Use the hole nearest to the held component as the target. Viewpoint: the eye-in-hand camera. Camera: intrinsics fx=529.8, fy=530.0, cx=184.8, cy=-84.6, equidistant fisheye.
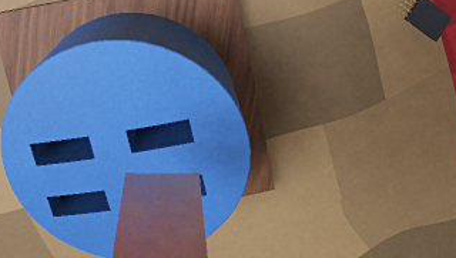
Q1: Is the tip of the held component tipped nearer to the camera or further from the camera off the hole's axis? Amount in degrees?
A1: Nearer, 3°

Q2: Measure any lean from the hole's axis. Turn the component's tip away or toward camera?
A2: away

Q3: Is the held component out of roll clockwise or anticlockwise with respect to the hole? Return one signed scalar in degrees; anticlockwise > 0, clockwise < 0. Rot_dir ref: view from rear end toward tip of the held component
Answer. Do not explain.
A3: -12

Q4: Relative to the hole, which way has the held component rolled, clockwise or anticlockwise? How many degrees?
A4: Clockwise, 12°

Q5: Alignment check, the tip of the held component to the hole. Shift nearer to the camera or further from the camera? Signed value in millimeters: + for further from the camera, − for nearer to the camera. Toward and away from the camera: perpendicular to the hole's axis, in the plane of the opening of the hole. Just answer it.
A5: 0.5

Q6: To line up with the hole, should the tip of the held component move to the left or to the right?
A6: Left

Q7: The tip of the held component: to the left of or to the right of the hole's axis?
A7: Right
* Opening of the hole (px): [159, 136]
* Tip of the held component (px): [162, 183]
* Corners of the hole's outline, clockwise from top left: [125, 130], [189, 118], [194, 142], [131, 153]
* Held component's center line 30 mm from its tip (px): [160, 248]
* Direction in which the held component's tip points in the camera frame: [-0.02, -0.05, 1.00]
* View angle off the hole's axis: 24°
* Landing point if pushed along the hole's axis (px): [165, 135]
